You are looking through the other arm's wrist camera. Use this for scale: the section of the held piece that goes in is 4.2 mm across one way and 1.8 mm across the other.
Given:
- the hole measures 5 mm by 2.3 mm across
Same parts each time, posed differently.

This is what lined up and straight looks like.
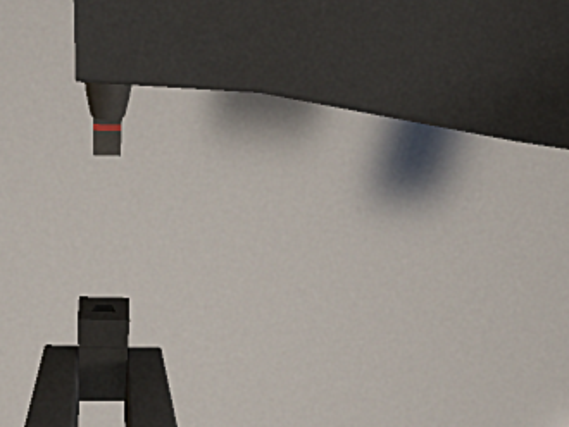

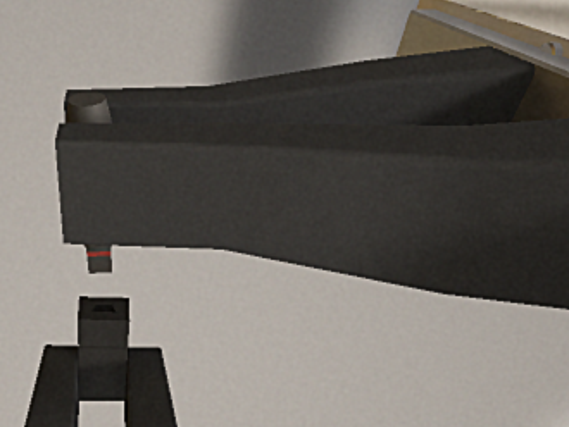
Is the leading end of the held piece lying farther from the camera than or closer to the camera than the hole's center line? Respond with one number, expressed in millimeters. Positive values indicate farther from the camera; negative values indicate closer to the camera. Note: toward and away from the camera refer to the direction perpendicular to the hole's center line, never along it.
-3
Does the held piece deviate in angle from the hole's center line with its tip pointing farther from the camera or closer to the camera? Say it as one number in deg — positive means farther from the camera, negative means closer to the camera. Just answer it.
+4
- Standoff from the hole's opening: 10 mm

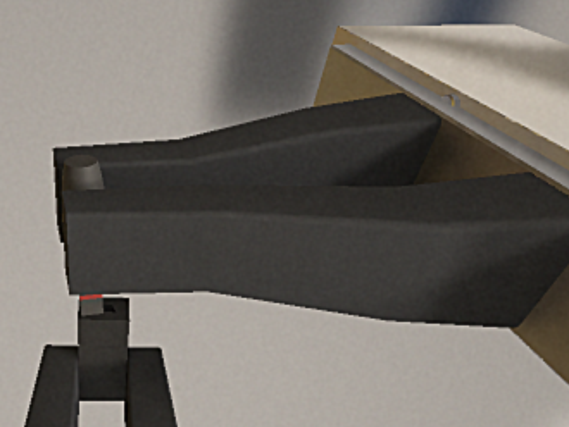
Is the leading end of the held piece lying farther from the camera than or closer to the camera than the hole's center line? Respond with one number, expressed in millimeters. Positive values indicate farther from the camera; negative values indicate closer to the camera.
-2
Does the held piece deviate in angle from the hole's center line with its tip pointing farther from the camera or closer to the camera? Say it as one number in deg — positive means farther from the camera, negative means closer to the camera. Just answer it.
-1
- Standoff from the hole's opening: 1 mm

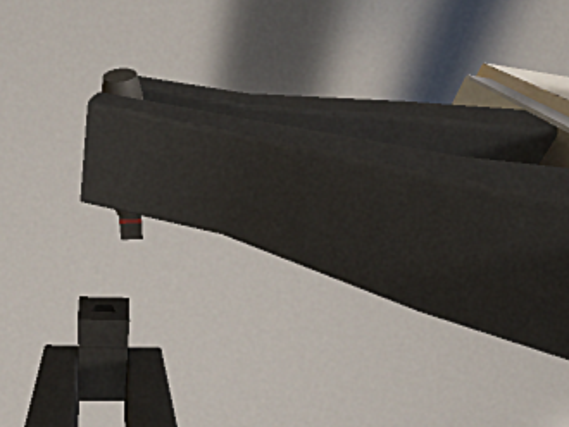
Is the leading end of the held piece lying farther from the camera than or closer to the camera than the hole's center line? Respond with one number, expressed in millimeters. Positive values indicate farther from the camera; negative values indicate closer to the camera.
+8
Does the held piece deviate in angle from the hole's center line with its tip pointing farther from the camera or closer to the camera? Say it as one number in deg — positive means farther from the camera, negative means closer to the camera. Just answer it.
+6
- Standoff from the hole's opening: 11 mm

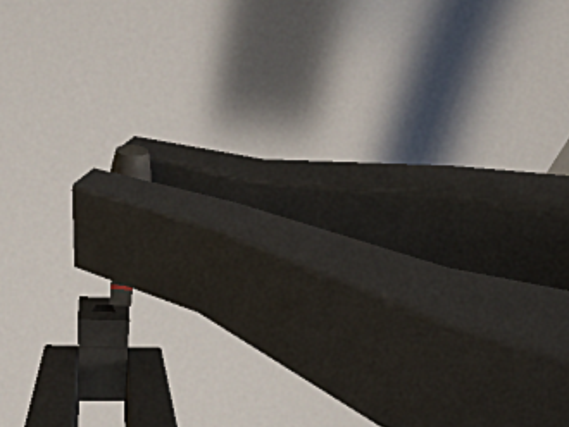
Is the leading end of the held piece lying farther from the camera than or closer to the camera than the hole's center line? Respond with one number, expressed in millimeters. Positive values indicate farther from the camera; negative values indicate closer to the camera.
0
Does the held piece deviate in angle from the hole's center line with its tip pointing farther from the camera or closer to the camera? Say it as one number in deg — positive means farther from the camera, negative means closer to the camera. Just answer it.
-2
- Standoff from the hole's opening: 2 mm

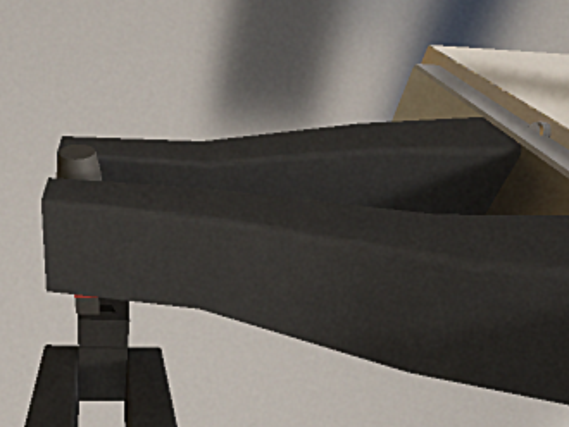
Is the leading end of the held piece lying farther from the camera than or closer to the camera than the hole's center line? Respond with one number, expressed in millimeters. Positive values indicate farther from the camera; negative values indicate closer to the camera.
-7
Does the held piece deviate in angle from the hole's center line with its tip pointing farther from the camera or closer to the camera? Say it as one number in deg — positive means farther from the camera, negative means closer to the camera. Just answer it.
+2
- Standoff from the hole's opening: 4 mm

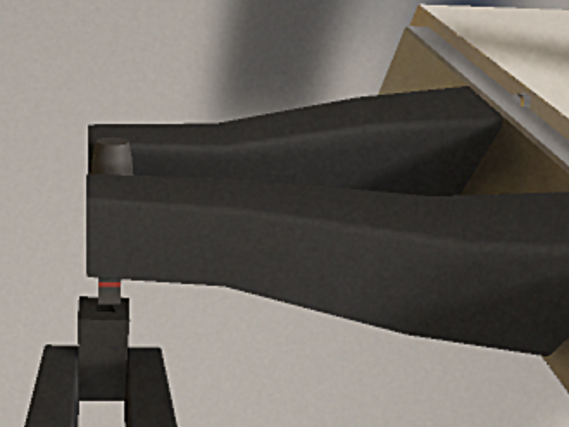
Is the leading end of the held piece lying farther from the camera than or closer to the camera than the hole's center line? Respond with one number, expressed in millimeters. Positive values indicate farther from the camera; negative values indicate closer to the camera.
-1
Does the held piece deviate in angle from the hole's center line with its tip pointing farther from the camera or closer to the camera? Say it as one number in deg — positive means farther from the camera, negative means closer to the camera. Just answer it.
-7
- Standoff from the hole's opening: 2 mm

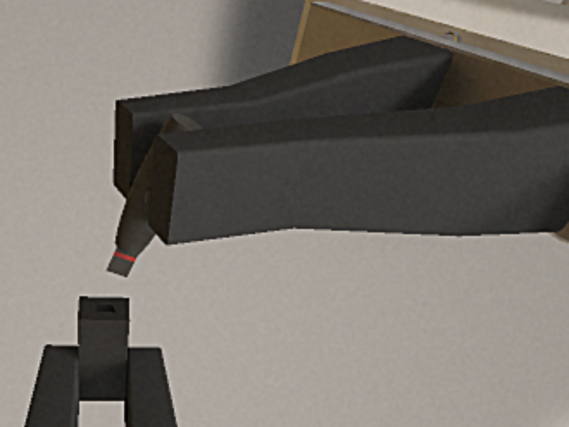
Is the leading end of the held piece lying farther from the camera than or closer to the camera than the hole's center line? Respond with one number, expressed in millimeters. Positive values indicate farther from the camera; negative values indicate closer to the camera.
+1
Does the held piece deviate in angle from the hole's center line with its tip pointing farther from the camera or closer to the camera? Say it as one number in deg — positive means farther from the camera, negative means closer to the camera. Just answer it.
+1
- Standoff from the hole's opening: 8 mm
